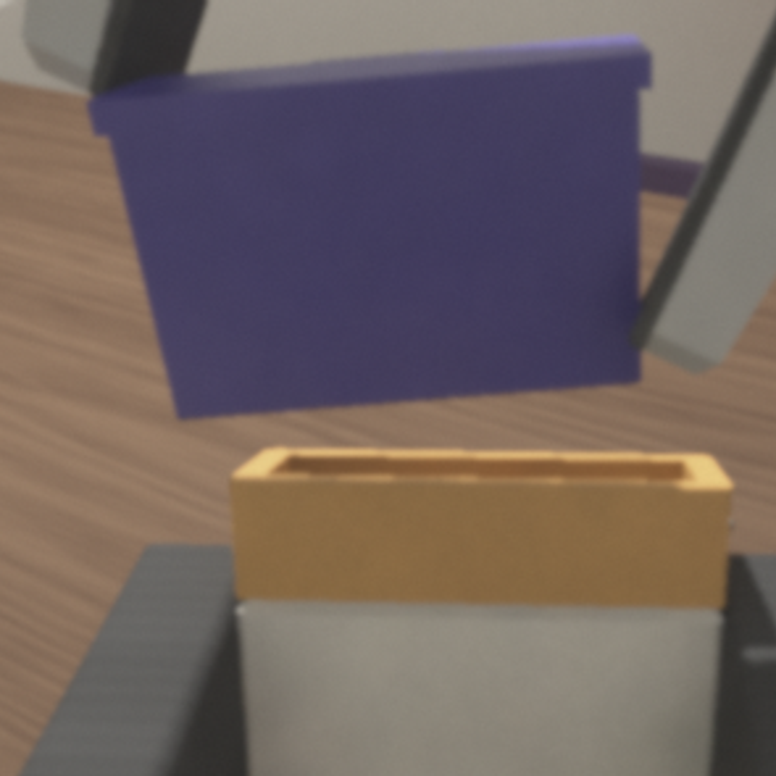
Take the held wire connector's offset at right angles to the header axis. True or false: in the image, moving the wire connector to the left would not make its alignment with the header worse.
False
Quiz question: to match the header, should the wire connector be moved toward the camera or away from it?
Away from it
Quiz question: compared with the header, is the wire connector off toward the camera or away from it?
Toward it
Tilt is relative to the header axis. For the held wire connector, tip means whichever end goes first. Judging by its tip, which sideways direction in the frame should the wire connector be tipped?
Left
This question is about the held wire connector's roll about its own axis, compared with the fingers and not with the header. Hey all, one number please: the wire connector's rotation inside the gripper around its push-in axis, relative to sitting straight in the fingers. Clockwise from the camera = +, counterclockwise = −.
-14°
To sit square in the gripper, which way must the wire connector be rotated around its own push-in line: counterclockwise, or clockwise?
It must be rotated clockwise, by 14 degrees.
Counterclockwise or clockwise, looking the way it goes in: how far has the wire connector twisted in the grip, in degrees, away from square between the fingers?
counterclockwise, 14 degrees
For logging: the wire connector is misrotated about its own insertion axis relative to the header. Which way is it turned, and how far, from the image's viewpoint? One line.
counterclockwise 3 degrees
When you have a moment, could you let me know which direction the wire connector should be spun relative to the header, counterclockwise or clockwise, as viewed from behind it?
Clockwise
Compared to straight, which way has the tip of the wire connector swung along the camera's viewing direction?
Away from the camera
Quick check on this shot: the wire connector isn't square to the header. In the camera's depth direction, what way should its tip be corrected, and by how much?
Toward the camera, 15°
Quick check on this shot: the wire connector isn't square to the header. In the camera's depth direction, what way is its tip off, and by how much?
Away from the camera, 15°
